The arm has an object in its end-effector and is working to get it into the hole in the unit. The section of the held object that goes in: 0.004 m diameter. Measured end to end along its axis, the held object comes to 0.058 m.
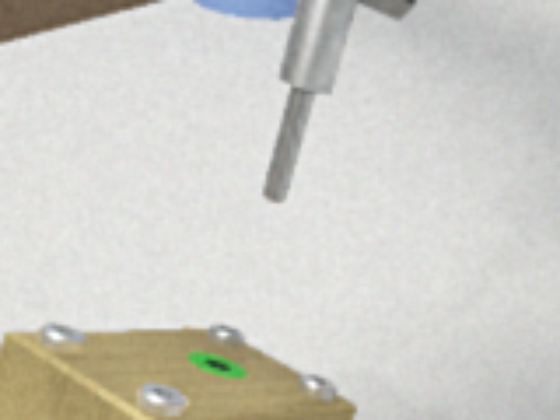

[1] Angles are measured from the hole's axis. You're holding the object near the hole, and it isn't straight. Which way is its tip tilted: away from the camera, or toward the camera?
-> away
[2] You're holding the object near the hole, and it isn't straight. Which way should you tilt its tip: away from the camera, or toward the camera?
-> toward
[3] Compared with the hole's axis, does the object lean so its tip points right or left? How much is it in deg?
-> Right, 3°
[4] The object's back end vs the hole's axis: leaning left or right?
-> Left
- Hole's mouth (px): (217, 365)
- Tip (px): (272, 200)
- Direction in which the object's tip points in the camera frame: [-0.30, 0.88, 0.36]
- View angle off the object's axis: 76°
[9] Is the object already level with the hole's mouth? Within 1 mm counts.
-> No
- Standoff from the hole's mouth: 0.0276 m
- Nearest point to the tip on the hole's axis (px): (271, 201)
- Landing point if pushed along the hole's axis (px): (219, 362)
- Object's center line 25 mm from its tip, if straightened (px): (325, 41)
